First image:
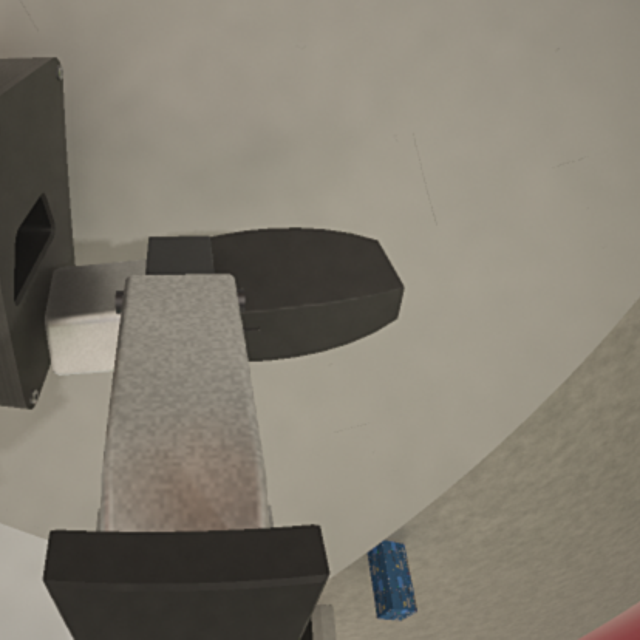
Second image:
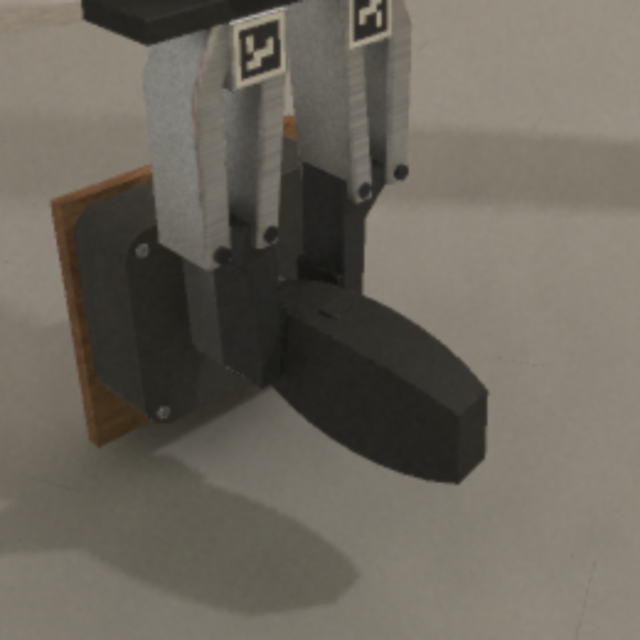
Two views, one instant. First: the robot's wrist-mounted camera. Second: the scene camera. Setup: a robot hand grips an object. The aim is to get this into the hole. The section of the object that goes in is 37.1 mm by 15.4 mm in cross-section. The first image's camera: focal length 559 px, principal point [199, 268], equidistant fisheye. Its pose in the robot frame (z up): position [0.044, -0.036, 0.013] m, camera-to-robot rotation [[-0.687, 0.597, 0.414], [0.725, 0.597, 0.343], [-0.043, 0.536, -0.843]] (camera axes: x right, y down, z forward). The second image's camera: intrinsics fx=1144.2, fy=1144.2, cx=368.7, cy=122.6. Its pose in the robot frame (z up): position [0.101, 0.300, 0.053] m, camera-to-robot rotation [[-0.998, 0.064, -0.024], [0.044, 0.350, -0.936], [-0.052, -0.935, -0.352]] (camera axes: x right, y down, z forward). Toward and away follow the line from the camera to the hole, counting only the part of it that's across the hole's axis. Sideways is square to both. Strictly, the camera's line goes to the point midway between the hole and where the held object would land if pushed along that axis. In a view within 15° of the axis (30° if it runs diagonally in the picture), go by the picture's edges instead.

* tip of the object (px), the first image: [55, 312]
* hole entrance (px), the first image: [34, 240]
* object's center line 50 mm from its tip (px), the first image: [228, 295]
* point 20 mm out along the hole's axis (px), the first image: [105, 243]
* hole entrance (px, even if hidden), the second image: [253, 266]
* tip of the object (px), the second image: [205, 287]
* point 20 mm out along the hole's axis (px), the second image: [294, 286]
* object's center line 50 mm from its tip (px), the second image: [330, 357]
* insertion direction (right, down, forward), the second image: [-0.69, -0.22, 0.69]
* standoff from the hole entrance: 4.7 mm
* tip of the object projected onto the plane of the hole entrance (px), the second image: [196, 282]
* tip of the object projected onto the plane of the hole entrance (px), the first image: [39, 310]
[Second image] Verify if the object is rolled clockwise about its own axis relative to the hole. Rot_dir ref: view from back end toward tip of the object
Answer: no
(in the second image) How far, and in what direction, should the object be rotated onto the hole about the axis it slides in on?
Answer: 4.9 degrees clockwise
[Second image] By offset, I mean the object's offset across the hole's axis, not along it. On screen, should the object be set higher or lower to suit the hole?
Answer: higher
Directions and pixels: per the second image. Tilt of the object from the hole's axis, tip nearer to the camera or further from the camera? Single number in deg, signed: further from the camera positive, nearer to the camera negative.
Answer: -9.2
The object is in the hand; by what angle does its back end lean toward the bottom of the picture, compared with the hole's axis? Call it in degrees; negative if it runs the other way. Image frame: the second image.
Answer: +0.9
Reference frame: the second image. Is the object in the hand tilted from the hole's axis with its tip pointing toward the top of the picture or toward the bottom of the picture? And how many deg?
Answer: up, 0.9°
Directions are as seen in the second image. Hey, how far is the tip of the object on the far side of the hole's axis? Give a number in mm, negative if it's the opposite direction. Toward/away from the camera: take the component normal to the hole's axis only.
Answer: -18.1
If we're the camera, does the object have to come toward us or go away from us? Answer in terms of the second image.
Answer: away from us
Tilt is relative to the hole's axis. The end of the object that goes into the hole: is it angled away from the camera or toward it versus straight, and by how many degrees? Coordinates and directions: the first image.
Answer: Toward the camera, 2.3°
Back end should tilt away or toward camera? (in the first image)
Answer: toward
